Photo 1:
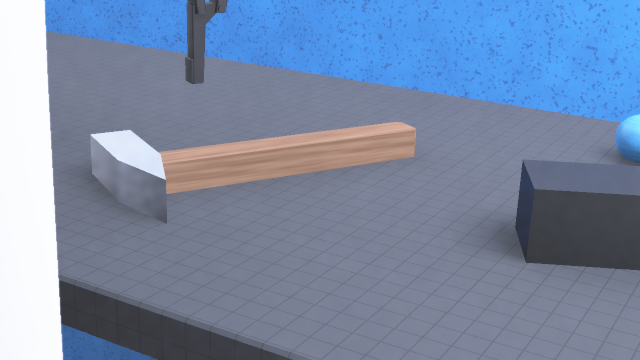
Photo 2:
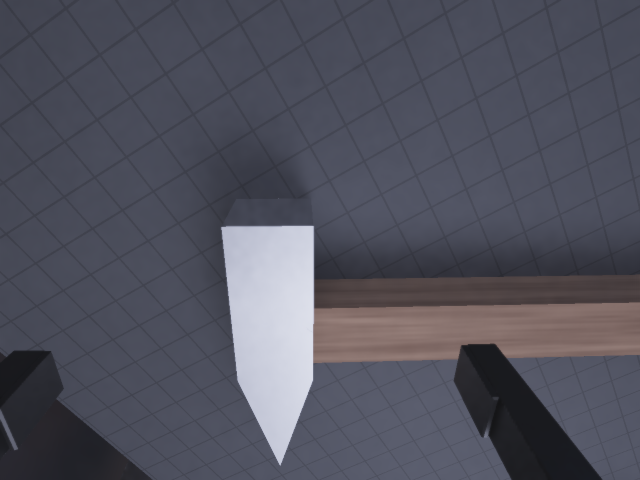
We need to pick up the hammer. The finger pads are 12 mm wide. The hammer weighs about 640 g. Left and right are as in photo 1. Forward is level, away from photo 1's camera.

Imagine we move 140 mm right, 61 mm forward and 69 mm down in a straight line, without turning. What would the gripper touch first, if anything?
The hammer
